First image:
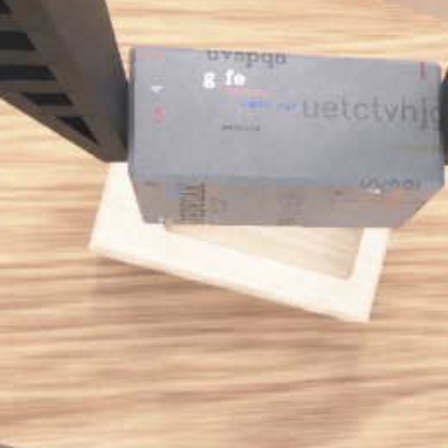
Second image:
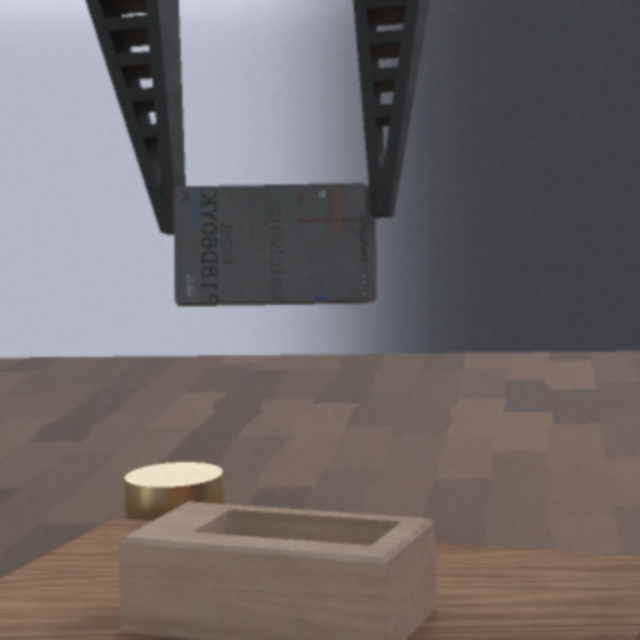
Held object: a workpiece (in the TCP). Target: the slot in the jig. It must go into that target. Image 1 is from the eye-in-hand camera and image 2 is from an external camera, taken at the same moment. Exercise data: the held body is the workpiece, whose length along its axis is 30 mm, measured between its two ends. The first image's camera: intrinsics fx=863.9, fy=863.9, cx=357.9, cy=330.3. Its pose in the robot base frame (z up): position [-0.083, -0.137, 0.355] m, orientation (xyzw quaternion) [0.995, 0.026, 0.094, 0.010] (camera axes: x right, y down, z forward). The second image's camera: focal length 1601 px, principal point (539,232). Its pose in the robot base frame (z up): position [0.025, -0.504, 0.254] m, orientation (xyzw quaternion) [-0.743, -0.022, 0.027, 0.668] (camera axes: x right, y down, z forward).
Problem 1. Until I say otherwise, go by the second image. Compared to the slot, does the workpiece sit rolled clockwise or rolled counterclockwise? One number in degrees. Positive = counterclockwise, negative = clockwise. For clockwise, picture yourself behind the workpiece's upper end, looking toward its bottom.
15

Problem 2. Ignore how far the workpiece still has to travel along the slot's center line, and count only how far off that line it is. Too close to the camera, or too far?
Too far.

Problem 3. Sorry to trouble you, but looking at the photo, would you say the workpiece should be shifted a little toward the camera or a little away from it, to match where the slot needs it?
toward

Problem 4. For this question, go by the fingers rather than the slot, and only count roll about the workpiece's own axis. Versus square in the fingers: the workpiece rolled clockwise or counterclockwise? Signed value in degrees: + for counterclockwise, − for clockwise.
0

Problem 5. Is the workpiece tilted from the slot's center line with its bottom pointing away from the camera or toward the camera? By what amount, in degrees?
toward, 7 deg

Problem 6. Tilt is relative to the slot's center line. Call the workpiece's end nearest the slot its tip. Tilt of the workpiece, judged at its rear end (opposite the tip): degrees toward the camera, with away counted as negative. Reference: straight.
-7°

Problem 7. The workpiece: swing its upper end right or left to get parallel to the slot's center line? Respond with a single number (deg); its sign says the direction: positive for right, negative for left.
-1

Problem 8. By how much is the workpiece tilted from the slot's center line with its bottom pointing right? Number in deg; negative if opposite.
-1

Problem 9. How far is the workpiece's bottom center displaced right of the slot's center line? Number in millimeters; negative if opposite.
-3.3

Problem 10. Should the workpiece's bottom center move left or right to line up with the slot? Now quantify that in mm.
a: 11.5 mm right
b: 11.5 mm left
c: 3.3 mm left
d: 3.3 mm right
d
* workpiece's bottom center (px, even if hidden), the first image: (275,172)
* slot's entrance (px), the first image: (269,215)
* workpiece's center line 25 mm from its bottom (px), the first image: (288,127)
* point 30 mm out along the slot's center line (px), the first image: (280,200)
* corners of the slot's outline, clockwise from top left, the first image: (183,146), (371,201), (350,282), (161,230)
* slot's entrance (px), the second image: (297,526)
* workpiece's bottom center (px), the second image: (278,304)
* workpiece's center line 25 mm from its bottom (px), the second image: (276,205)
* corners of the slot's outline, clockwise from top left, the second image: (191,532), (230,509), (402,521), (371,545)
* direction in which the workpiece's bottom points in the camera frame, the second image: [0.02, 1.00, -0.02]
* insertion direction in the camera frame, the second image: [0.01, 0.99, 0.11]
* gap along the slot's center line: 57.0 mm
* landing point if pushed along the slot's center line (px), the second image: (284,524)
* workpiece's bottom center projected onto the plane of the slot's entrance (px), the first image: (254,208)
